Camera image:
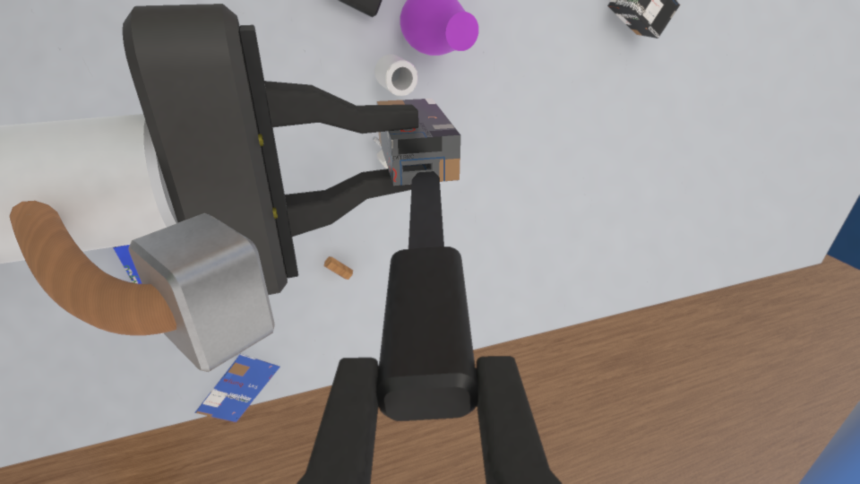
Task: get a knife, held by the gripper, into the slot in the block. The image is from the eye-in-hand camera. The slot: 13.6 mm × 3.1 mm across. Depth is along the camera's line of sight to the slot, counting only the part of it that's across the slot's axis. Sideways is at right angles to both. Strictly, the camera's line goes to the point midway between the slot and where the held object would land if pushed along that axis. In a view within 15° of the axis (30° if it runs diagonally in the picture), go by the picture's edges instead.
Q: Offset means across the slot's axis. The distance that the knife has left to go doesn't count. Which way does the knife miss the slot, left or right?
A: right

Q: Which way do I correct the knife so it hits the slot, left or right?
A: left

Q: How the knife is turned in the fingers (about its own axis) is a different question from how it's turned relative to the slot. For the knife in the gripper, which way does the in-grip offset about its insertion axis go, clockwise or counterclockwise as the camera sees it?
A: counterclockwise

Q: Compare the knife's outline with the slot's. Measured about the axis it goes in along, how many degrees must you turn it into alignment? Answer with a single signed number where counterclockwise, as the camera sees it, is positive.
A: -4 degrees

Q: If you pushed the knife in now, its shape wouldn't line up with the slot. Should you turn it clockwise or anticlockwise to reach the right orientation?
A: Turn it clockwise.

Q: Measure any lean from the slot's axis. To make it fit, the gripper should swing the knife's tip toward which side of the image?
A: Left

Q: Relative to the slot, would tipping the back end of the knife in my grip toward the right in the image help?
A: Yes

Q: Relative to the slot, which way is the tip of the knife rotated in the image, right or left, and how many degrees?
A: Right, 10 degrees
